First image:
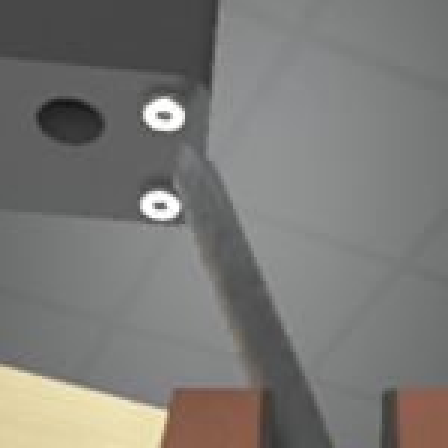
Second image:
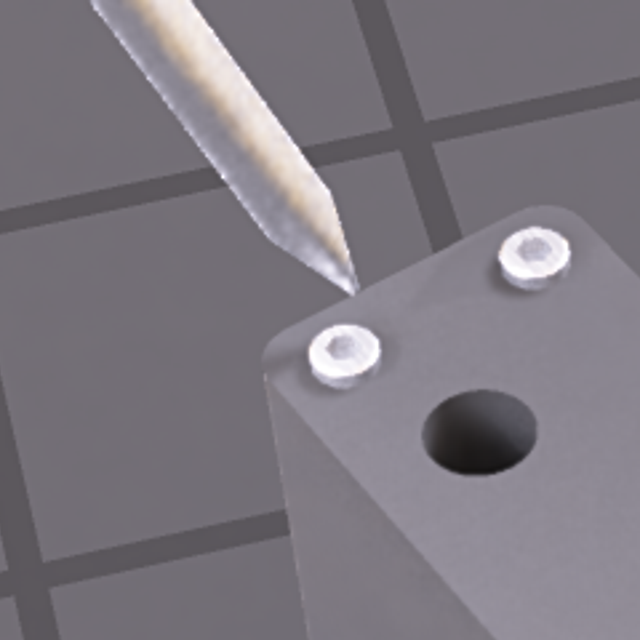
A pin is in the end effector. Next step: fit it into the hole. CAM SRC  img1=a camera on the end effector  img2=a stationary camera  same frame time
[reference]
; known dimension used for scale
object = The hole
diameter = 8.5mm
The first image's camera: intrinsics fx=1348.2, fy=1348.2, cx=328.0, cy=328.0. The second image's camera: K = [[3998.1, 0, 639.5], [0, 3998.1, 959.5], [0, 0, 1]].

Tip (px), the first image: (183, 145)
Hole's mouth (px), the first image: (70, 121)
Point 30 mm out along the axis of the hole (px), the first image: (37, 312)
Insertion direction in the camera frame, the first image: [0.01, -0.80, 0.60]
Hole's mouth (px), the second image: (479, 432)
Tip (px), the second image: (354, 290)
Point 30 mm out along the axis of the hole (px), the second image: (446, 123)
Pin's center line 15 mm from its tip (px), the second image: (251, 151)
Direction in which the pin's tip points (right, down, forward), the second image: [0.43, 0.53, 0.73]
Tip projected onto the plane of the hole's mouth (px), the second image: (359, 324)
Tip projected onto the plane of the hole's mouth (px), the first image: (185, 125)
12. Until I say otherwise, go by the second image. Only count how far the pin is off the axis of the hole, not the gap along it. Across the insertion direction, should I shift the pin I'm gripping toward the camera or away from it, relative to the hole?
I should shift it toward the camera.
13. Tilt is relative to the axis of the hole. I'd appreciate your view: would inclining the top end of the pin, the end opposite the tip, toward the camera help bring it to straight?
Yes
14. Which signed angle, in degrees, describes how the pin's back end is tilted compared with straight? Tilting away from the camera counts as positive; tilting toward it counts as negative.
+4°
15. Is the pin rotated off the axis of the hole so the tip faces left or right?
Right
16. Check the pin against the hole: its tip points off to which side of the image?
Right
